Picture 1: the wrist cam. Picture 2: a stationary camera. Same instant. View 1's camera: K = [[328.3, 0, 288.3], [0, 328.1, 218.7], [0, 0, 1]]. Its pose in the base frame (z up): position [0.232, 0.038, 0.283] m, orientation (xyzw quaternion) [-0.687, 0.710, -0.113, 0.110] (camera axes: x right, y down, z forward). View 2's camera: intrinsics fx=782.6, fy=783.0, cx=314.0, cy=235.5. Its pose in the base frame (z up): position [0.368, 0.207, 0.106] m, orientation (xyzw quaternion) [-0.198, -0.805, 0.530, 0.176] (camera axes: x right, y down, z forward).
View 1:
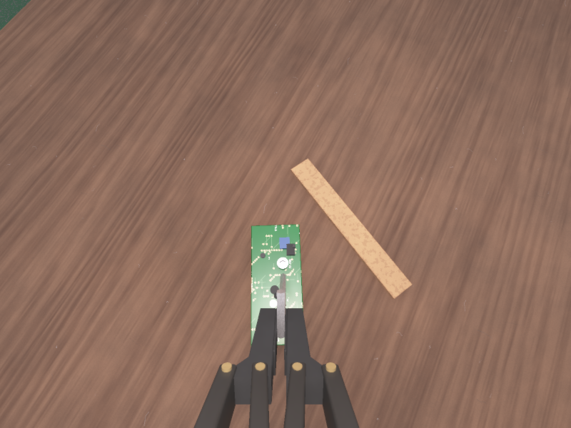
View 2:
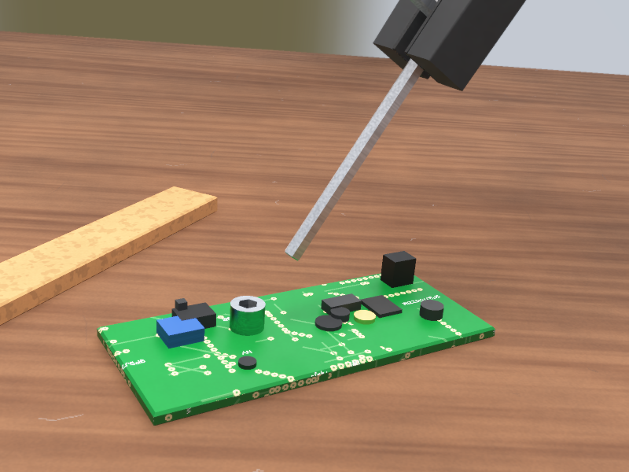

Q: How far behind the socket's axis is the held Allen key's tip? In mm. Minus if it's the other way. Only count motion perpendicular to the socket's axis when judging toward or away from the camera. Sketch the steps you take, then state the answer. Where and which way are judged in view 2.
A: Tip at (291, 256), socket at (247, 303)
Gap along the axis ≈ 11.7 mm
Pushed straight in, it lands at (288, 295)
Its miss has a component of 10.4 px away from the viewer
Scale that way ≈ 1.69 px/mm
Offset = 10.4 / 1.69 = 6.2 mm
So: +6.2
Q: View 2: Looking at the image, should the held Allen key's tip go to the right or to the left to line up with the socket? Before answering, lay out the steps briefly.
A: Tip at (291, 256), socket at (247, 303)
Gap along the axis ≈ 11.7 mm
Pushed straight in, it lands at (288, 295)
Its miss has a component of 40.0 px to the right
Scale that way ≈ 3.72 px/mm
Offset = 40.0 / 3.72 = 10.8 mm
So: Left
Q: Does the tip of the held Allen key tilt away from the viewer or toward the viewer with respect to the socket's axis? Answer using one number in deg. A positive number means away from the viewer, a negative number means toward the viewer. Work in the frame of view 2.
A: -17
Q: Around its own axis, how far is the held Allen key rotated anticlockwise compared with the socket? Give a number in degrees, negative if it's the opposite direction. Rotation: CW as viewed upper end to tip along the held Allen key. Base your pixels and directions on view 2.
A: -2
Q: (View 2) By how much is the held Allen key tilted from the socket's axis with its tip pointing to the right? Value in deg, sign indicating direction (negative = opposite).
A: -30
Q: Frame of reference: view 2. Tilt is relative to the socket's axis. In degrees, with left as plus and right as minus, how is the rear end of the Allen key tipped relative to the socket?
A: -30°
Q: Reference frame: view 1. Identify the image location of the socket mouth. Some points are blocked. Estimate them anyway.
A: (282, 263)
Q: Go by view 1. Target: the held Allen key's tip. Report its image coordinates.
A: (283, 275)
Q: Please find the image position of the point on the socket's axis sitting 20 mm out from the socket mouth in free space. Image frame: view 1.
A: (282, 258)
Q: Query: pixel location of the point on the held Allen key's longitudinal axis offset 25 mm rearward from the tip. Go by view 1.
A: (282, 291)
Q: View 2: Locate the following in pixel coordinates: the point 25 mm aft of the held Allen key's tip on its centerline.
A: (342, 177)
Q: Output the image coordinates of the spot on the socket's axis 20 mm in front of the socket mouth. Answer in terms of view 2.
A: (251, 233)
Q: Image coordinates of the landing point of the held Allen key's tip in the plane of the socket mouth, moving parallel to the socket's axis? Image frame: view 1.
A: (283, 277)
